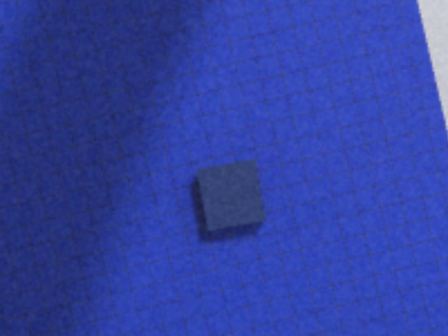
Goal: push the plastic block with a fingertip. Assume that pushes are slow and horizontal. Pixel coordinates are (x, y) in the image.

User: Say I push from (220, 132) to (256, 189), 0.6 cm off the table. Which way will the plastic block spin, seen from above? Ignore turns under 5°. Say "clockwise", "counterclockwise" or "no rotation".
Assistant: clockwise
